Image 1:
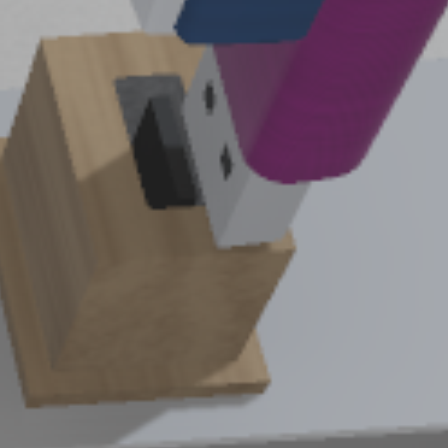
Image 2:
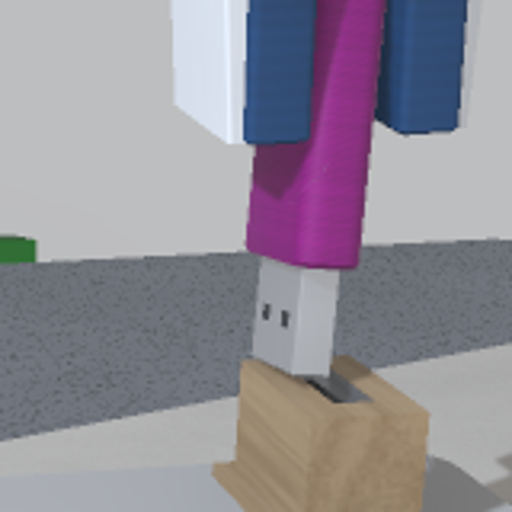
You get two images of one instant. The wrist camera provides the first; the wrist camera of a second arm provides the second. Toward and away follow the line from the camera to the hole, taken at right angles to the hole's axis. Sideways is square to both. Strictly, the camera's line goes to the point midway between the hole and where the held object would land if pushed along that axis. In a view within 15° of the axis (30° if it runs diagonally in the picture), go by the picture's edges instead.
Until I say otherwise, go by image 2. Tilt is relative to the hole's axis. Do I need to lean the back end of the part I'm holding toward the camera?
Yes.

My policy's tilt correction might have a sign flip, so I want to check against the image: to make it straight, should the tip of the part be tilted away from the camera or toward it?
The tip should be tilted away from the camera.

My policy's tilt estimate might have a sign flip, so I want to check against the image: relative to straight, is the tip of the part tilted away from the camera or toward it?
The tip is tilted toward the camera.

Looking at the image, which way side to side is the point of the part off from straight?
Left

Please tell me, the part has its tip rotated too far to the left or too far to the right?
Too far to the left.

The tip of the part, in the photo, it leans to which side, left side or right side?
left

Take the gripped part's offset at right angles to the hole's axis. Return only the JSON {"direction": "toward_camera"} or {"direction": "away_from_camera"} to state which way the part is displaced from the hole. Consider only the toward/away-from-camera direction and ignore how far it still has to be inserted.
{"direction": "away_from_camera"}

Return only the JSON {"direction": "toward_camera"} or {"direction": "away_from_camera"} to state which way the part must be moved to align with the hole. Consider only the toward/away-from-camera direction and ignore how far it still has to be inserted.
{"direction": "toward_camera"}

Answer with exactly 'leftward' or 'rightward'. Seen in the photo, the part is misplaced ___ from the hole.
leftward
